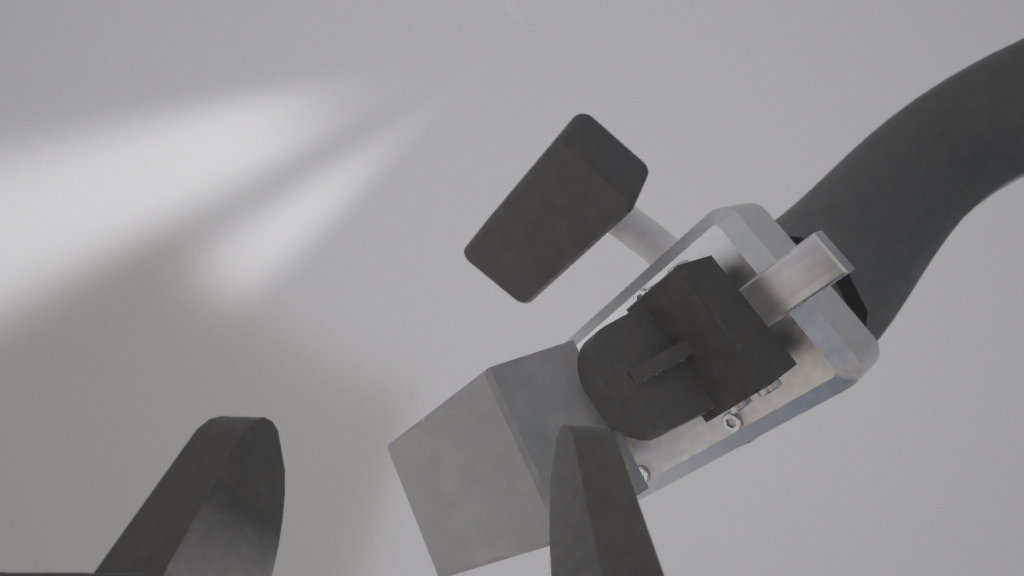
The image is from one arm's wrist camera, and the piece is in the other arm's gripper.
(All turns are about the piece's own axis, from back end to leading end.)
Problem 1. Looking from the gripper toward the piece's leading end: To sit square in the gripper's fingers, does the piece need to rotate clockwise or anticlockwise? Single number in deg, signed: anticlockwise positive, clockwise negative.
-6
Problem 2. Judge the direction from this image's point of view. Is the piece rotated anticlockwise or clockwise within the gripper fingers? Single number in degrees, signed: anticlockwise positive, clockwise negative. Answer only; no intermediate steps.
-6
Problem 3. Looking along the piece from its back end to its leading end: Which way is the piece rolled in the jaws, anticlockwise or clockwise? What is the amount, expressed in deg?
6 deg anticlockwise
